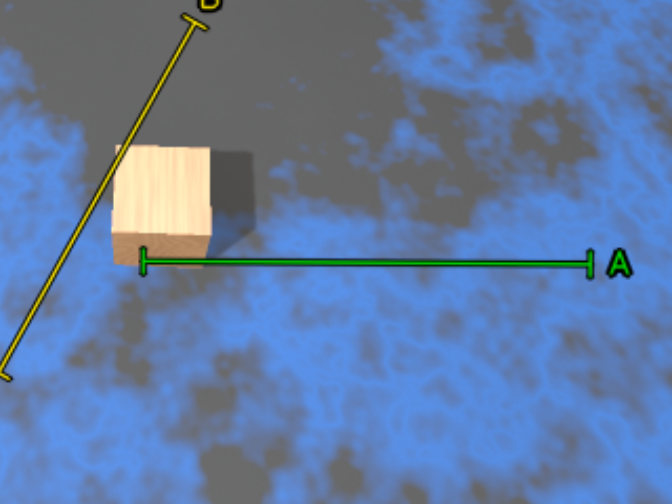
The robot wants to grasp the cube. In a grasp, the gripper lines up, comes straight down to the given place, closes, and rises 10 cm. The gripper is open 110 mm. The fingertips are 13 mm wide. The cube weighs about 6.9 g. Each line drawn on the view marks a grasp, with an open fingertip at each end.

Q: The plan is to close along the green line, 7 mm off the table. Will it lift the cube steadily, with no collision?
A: No.
